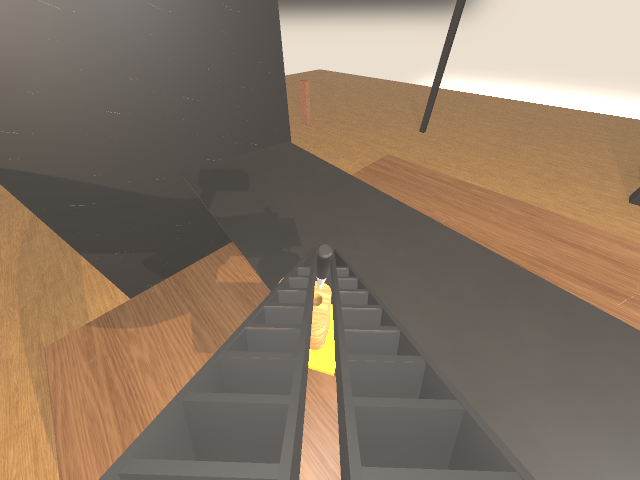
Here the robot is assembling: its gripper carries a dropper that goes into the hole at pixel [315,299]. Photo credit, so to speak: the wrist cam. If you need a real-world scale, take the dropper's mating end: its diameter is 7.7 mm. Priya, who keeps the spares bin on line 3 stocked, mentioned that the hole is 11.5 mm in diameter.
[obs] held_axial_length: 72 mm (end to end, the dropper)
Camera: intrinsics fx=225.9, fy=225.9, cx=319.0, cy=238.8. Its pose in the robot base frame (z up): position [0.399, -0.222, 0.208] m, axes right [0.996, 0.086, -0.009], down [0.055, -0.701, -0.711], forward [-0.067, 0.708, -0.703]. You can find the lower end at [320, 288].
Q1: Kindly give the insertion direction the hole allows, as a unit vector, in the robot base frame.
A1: [0.00, 0.00, -1.00]

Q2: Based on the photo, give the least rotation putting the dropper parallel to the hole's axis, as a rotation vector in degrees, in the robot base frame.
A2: [-17, -4, 0]

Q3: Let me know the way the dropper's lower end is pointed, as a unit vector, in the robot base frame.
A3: [-0.07, 0.30, -0.95]

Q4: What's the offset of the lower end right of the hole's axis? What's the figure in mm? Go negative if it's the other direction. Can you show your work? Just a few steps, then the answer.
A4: Lower end at [320, 288], hole at [315, 299]
Gap along the axis ≈ 0.4 mm
Pushed straight in, it lands at [320, 288]
Its miss has a component of 5.4 px right
Scale that way ≈ 1.31 px/mm
Offset = 5.4 / 1.31 = 4.1 mm
=> +4.1

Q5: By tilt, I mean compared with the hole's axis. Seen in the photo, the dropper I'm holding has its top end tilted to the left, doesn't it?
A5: No

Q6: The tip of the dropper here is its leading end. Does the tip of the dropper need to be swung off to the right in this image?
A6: Yes.

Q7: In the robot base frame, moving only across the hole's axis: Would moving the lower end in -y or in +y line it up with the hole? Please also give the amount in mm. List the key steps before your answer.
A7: Move right ≈ -4.1 mm, along [0.99, 0.12, 0.00]
Move away from the camera ≈ -9.4 mm, along [-0.12, 0.99, 0.00]
y: -4.1 × 0.12 + -9.4 × 0.99 = -9.8 mm
=> -y, 9.8 mm

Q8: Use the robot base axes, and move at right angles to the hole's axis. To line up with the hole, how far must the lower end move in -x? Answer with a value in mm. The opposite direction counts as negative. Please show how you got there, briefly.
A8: Move right ≈ -4.1 mm, along [0.99, 0.12, 0.00]
Move away from the camera ≈ -9.4 mm, along [-0.12, 0.99, 0.00]
x: -4.1 × 0.99 + -9.4 × -0.12 = -2.9 mm
=> +2.9

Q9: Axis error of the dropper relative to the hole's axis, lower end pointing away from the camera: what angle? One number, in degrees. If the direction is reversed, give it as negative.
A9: +18

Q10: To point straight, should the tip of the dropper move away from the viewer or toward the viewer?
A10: toward

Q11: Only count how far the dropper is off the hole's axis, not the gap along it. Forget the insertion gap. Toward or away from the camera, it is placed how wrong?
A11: Too far away from the camera

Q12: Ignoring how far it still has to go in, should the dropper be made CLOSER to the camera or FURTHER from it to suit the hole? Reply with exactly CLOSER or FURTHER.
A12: CLOSER
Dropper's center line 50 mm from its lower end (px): [322, 265]
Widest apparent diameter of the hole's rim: 15 px
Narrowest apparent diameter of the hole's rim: 14 px
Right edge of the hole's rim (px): [322, 299]
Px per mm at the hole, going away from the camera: 1.2
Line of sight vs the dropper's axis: 15 deg
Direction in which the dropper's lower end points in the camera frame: [-0.03, 0.46, 0.89]
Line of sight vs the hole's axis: 30 deg
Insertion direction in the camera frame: [0.01, 0.71, 0.70]
